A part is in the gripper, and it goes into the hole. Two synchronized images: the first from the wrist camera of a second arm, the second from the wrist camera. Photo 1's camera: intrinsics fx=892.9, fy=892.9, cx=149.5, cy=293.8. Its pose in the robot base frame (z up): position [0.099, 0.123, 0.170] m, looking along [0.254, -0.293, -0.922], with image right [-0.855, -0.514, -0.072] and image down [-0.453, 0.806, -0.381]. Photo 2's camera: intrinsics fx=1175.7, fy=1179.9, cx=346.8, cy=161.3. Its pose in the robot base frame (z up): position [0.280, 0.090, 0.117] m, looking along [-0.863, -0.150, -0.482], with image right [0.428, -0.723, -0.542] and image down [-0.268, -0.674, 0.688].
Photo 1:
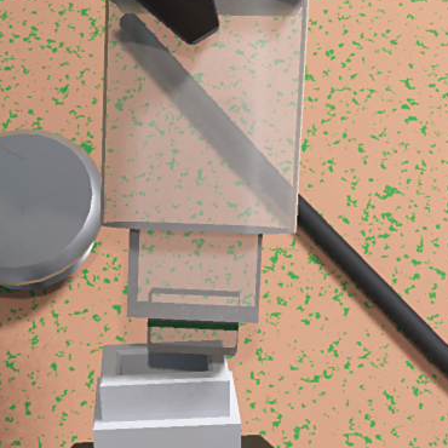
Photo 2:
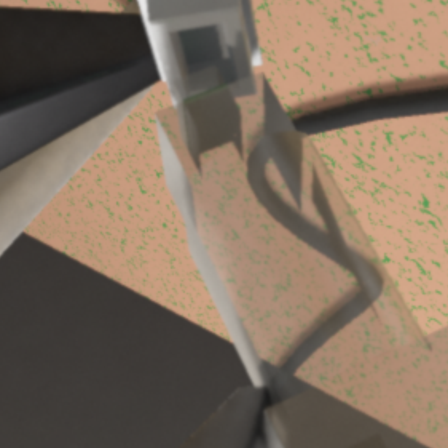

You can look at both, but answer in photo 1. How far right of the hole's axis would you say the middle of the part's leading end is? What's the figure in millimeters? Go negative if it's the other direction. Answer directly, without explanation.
5

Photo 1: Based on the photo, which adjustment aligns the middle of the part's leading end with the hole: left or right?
left
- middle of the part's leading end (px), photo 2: (196, 99)

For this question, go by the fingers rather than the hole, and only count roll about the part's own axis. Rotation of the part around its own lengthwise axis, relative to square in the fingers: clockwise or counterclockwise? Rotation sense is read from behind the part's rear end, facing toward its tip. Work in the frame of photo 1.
clockwise
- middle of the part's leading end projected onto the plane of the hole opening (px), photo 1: (193, 366)

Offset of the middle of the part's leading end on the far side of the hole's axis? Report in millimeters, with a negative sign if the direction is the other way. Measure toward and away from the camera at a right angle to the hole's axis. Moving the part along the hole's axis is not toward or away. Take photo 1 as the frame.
-2

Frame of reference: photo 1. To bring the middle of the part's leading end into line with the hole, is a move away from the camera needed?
yes
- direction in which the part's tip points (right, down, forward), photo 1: [-0.03, 0.99, 0.14]
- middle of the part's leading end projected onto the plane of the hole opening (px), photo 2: (194, 83)
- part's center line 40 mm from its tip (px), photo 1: (203, 85)

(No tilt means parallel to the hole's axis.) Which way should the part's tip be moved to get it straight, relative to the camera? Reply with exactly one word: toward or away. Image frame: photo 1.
away

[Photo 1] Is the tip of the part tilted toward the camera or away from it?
toward
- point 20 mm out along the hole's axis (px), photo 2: (220, 174)
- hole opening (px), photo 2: (205, 61)

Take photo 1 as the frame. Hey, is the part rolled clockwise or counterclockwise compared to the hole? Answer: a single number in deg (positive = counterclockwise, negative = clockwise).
-5

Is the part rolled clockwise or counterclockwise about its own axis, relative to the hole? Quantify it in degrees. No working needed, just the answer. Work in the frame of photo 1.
clockwise, 5°
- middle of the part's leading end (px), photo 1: (192, 349)

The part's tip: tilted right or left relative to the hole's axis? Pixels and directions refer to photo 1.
left
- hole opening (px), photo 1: (163, 360)
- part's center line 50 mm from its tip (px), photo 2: (351, 391)
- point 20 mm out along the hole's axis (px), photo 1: (158, 243)
